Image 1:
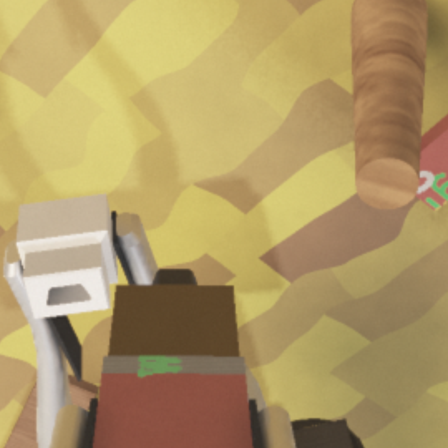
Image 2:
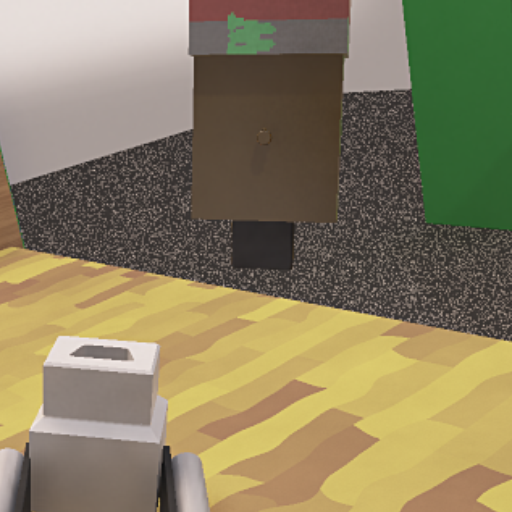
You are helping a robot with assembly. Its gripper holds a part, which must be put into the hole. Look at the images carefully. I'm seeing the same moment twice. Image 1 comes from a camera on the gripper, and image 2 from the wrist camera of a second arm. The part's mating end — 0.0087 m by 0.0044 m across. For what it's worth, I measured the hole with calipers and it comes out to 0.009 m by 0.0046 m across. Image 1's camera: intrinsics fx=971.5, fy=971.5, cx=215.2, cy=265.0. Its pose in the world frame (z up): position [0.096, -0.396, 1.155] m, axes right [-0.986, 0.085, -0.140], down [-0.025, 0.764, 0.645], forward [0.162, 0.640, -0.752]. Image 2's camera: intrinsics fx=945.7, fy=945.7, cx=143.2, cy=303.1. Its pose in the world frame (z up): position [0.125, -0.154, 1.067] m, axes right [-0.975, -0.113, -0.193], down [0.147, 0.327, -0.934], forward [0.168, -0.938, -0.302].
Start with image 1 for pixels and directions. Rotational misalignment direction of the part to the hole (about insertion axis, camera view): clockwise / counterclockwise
clockwise
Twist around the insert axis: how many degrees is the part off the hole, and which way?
7.5°, clockwise
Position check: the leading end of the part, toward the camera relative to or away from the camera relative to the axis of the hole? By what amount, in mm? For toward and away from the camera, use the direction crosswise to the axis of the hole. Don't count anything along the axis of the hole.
Toward, 12.3 mm
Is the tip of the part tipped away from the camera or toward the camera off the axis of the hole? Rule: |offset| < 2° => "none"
Away
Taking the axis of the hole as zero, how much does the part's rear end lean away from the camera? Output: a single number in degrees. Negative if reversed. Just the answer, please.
-8.5
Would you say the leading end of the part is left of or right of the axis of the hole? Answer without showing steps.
Right
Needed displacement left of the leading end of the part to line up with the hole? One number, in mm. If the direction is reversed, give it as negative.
19.8
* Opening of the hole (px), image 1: (67, 294)
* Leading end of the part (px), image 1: (174, 279)
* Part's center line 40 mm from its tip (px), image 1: (173, 426)
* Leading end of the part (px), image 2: (263, 267)
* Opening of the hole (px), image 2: (103, 352)
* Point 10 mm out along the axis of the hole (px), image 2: (106, 284)
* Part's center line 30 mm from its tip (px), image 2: (269, 50)
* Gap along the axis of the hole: 11.2 mm
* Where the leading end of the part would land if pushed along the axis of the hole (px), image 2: (256, 339)
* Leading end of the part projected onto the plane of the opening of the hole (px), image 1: (170, 240)
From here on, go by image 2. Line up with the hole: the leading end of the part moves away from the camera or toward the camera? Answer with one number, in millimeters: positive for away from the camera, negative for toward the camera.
-8.8
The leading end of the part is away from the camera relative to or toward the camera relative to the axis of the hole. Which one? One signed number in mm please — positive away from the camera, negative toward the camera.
8.8
